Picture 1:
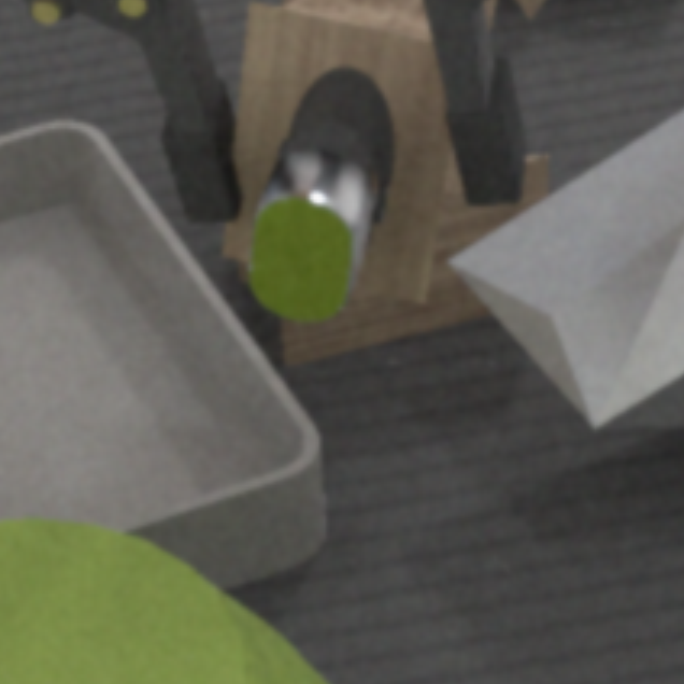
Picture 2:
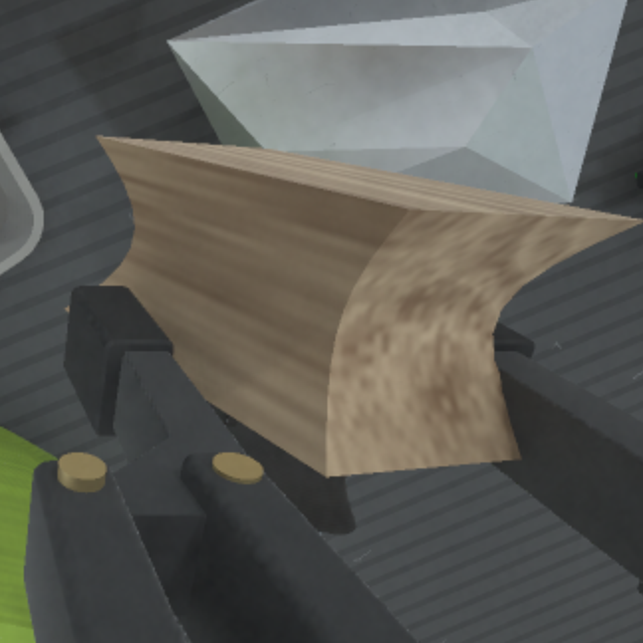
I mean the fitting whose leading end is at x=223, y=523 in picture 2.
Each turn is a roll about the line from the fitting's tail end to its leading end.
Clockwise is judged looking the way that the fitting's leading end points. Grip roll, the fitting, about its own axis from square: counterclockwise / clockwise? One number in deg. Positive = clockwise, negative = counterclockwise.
-17
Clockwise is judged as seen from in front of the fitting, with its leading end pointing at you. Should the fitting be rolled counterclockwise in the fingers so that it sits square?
Yes
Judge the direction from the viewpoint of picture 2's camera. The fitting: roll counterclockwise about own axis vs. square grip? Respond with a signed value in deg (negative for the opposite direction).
17
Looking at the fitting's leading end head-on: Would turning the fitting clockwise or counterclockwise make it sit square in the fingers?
Counterclockwise
